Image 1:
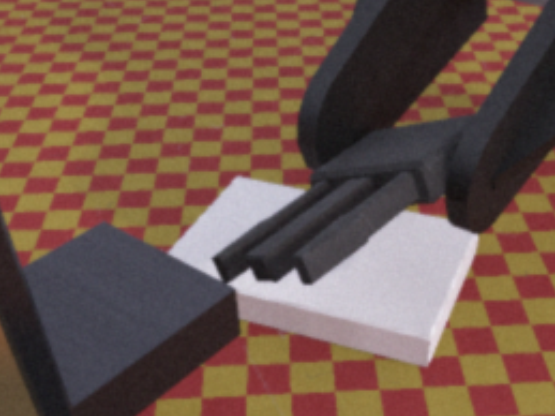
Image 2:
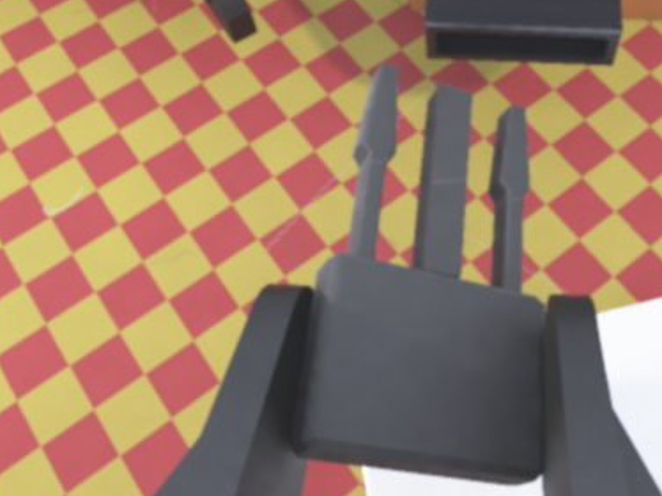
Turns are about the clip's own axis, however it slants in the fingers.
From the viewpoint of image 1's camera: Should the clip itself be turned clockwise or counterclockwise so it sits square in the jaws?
clockwise

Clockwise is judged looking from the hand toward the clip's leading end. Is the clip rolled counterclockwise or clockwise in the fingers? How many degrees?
clockwise, 25°
